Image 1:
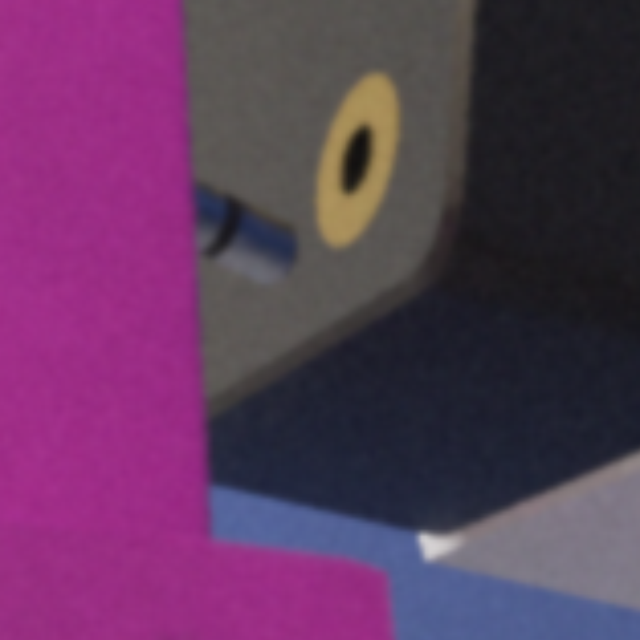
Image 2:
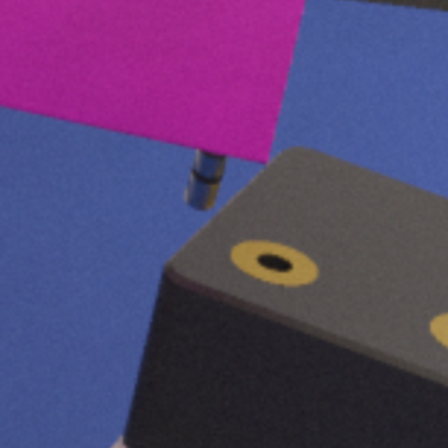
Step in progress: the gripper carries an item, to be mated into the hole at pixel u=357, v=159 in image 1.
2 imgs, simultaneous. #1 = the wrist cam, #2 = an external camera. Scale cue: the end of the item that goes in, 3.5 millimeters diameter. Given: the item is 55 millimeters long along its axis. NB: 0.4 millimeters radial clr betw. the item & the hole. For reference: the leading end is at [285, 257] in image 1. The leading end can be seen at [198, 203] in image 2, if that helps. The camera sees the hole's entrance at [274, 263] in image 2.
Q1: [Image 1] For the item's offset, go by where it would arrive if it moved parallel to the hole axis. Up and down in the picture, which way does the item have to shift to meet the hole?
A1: Up
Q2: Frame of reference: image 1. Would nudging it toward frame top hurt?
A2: No
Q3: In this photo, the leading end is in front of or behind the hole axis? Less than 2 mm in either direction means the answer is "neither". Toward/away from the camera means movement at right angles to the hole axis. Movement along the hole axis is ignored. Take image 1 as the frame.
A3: In front
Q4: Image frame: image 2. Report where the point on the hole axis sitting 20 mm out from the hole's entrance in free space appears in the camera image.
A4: [317, 103]
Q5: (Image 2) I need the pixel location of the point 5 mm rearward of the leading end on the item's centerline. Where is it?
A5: [208, 168]
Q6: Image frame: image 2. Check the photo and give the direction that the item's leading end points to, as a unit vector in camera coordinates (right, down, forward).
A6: [-0.30, 0.73, 0.62]
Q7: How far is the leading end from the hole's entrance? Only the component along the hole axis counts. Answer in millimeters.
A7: 5.9 mm
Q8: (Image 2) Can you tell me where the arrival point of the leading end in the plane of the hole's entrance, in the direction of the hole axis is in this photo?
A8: [186, 250]
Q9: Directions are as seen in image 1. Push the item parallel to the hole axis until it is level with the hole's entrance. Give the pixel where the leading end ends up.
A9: [384, 283]
